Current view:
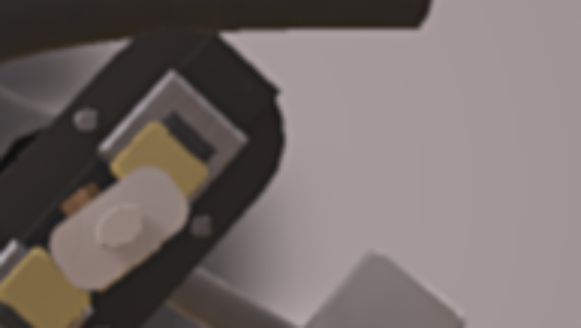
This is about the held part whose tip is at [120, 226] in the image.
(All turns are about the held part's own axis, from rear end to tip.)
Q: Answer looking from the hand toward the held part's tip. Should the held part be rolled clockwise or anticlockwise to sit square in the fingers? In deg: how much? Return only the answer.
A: 11° clockwise

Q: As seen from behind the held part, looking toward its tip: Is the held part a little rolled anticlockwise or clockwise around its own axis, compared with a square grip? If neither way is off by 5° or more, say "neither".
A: anticlockwise
